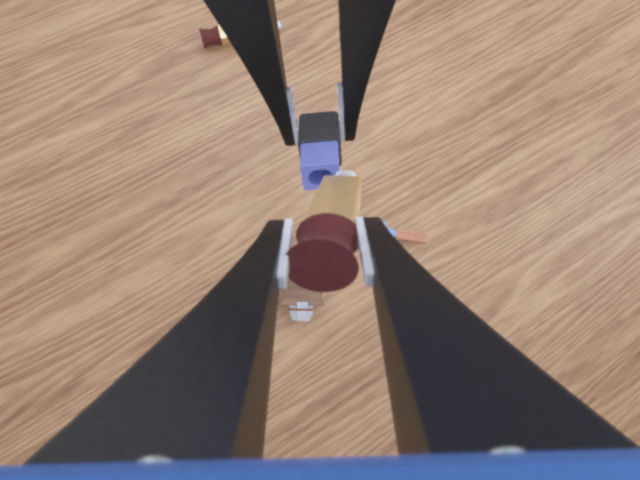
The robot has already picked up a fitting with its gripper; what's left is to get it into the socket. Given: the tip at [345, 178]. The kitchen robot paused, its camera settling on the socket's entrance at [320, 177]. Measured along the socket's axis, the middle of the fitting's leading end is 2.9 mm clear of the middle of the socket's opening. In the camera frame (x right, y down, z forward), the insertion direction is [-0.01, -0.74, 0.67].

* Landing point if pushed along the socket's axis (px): [344, 174]
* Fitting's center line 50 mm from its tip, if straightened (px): [352, 268]
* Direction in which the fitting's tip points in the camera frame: [0.13, -0.43, 0.89]

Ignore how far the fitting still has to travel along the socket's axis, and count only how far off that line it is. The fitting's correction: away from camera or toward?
Away from the camera.

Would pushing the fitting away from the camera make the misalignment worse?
No

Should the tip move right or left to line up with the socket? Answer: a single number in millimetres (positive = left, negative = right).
+10.8

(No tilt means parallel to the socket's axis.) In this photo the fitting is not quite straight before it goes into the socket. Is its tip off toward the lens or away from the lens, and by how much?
Away from the lens, 23°
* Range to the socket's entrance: 17.8 cm
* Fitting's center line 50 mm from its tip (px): [332, 222]
